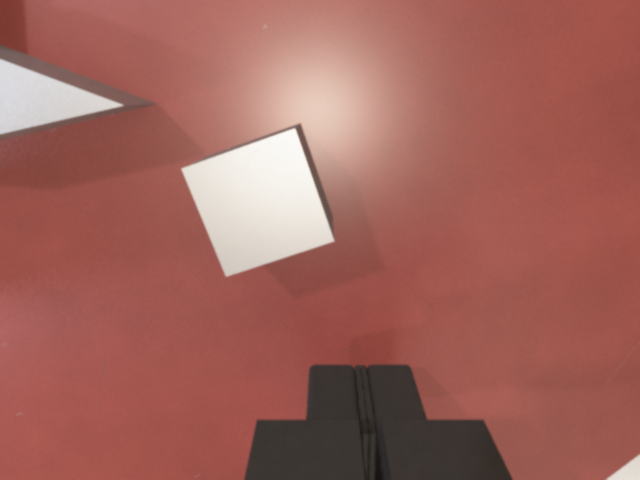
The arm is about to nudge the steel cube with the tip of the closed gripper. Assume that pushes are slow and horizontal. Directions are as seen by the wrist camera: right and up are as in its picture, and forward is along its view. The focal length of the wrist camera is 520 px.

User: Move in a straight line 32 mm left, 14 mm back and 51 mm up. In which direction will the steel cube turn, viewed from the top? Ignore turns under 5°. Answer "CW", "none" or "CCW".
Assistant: CW

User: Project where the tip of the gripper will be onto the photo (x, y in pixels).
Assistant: [247, 227]

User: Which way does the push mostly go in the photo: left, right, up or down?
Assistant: up

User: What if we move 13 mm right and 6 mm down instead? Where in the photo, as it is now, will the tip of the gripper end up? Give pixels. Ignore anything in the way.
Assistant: [401, 417]

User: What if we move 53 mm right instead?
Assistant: [536, 396]

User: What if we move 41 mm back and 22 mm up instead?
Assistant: [373, 354]

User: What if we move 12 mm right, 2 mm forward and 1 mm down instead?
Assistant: [399, 399]
